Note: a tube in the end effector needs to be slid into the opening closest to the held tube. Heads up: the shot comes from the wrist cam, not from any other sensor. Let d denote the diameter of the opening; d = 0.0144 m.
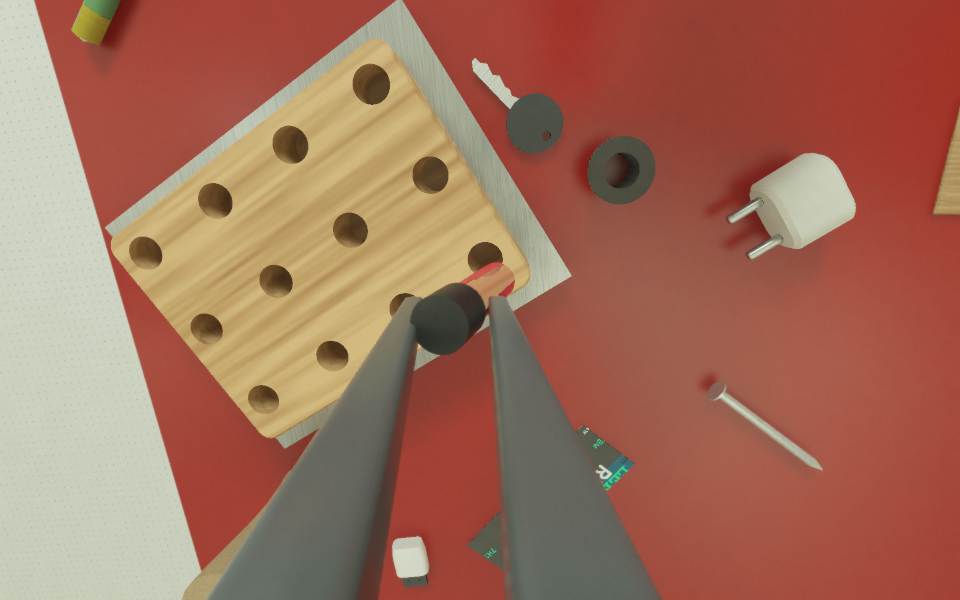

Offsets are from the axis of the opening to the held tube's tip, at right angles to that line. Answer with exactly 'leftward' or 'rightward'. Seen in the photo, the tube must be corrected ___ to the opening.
leftward

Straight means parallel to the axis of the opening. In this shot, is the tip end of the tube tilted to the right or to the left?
It's tilted to the right.
